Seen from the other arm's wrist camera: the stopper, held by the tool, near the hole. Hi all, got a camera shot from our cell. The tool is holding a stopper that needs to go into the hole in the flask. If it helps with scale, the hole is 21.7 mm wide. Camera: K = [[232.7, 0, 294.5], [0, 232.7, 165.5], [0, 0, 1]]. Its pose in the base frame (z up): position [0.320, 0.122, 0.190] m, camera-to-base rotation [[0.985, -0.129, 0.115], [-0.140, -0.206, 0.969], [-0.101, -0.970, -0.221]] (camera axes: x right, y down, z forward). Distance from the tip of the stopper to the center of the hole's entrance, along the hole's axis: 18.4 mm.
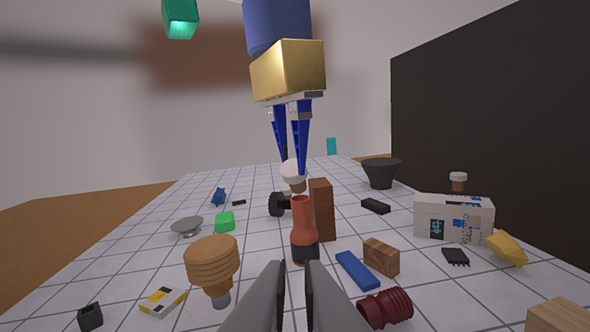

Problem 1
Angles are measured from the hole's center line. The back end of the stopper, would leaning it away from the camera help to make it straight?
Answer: Yes
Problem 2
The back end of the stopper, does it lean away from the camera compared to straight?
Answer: No
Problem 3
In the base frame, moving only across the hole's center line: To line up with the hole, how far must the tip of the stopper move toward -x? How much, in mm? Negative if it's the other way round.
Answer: -2
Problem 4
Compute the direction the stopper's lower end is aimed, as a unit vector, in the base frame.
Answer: [0.18, 0.51, -0.84]
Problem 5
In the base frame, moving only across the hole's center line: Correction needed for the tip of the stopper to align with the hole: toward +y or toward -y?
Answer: +y
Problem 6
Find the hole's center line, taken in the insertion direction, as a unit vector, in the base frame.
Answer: [0.00, 0.00, -1.00]
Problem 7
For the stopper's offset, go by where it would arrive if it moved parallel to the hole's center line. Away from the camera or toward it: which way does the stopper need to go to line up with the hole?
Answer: away
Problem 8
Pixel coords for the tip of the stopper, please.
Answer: (298, 187)
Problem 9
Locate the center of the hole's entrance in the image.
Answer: (299, 197)
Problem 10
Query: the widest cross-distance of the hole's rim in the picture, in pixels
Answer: 17
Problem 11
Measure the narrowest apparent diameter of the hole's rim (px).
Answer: 6
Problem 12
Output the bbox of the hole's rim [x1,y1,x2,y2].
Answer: [291, 194, 308, 201]
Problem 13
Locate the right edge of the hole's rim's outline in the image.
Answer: (308, 197)
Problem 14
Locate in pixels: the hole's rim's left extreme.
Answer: (291, 198)
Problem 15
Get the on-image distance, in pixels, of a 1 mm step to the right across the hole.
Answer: 0.8
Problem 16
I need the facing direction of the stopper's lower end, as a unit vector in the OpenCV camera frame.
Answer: [0.20, 0.69, 0.70]
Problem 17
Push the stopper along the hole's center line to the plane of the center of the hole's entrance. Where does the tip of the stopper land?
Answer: (300, 202)
